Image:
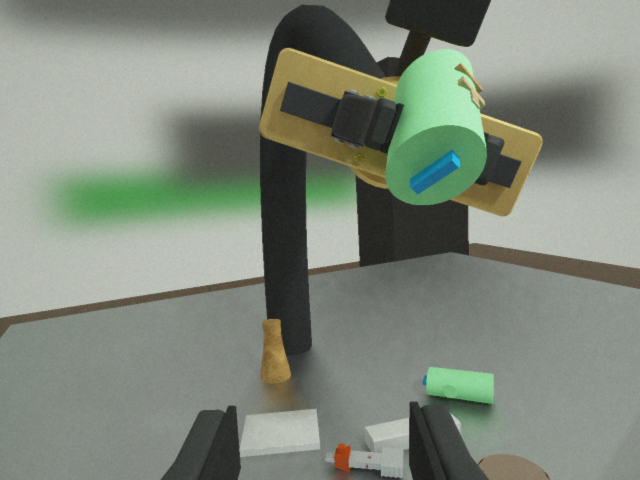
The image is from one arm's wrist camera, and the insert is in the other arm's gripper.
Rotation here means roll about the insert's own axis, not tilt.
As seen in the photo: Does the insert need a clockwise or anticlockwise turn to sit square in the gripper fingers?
Anticlockwise
